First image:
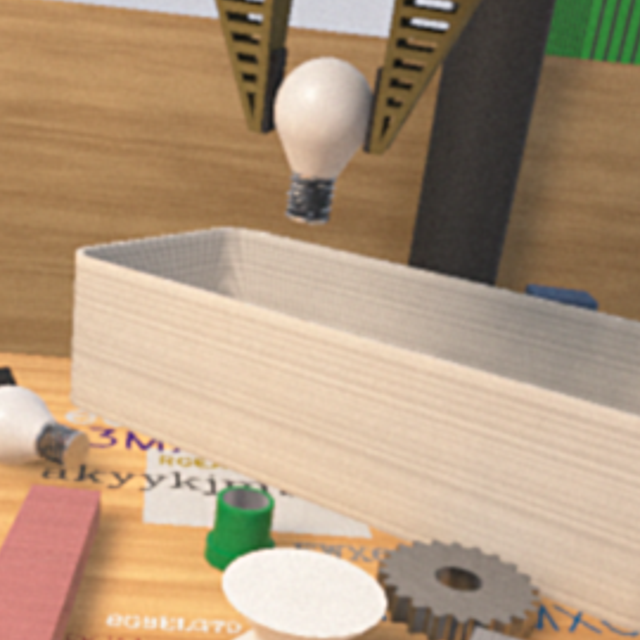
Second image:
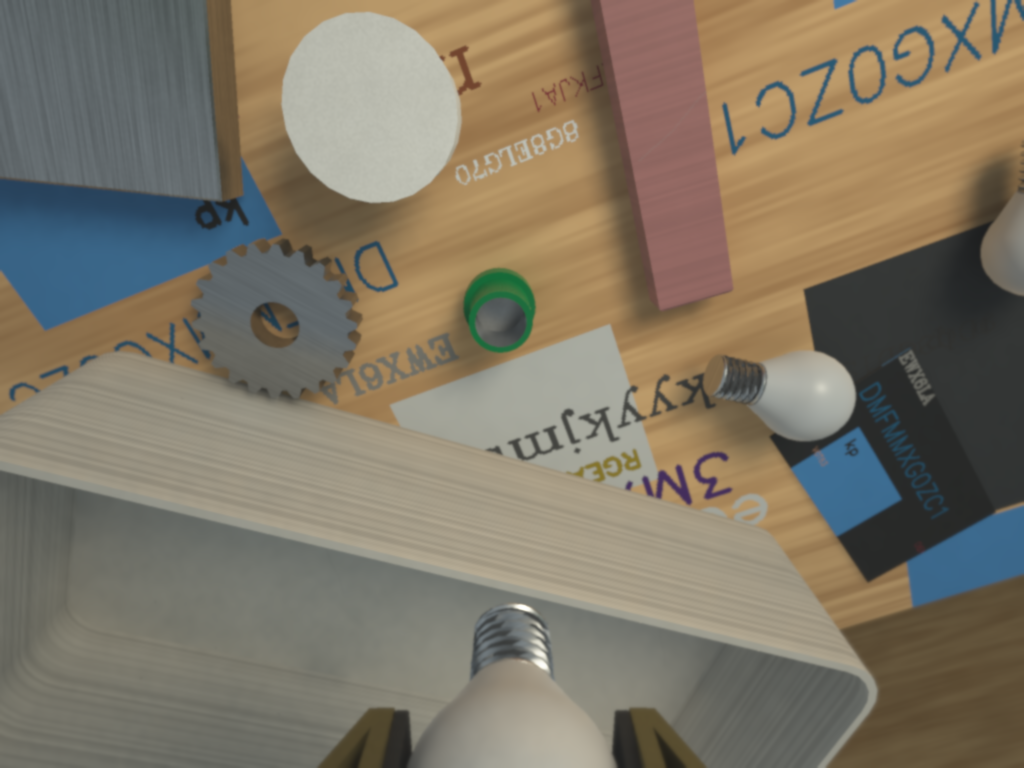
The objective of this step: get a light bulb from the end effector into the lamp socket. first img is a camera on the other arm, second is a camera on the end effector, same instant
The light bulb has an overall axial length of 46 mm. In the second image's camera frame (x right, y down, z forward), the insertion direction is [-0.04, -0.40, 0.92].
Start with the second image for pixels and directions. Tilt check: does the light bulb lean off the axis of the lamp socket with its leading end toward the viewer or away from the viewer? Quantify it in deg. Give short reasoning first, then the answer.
If it were straight, the light bulb would be seen about 46° from end-on
It's seen about 41° from end-on
Its back end leans 46 - 41 = 5° toward the viewer, so its leading end points away from the viewer
Final answer: away, 5 degrees
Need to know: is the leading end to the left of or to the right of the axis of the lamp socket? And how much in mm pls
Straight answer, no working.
left, 2.4 mm
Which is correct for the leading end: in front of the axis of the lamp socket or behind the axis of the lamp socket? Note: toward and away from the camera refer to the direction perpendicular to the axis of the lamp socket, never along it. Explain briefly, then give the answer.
The second image: leading end at (511, 632), lamp socket at (500, 322)
The first image: leading end at (307, 217), lamp socket at (245, 499)
Let g be the gap along the axis, d the offset away from the second image's camera, and s the offset to the right in the second image
s ≈ -2.4 mm
In the second image it looks 55.4 mm out along the axis: 0.3 g + 0.95 d + 0.02 s = 55.4
In the first image it looks 87.7 mm out along the axis: 0.9 g + 0.43 d + 0.08 s = 87.7
Solving: g = 82.2 mm, d = 32.4 mm
Final answer: behind
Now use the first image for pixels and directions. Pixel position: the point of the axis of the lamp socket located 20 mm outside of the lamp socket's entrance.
(253, 439)
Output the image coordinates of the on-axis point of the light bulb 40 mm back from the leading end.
(329, 80)
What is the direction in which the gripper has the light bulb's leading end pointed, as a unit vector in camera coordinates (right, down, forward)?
[-0.12, 0.87, 0.48]
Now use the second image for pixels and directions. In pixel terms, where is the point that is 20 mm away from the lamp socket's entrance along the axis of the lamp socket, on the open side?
(503, 346)
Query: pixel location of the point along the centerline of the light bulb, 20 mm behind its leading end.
(511, 728)
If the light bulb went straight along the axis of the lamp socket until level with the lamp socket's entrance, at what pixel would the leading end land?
(499, 423)
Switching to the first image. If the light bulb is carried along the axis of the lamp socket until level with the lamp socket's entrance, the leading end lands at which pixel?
(274, 462)
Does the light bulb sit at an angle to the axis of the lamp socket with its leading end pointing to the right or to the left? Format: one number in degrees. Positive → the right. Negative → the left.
-1
